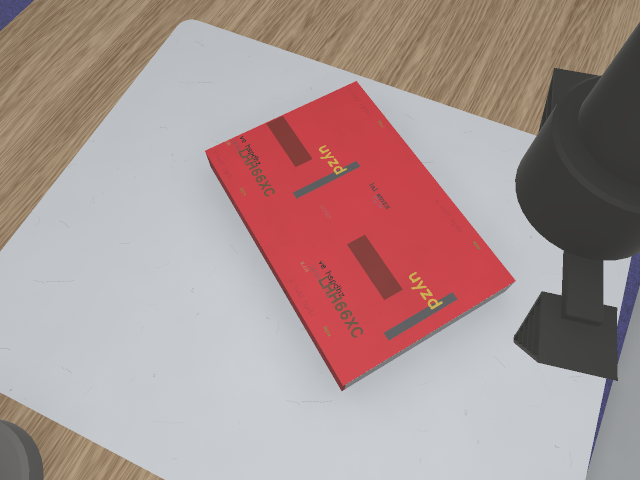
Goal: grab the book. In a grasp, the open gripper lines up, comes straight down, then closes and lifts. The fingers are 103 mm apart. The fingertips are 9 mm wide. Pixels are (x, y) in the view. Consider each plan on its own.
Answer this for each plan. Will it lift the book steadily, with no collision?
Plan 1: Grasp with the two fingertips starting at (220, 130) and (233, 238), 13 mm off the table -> No.
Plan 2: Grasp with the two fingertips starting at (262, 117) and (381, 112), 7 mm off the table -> No.
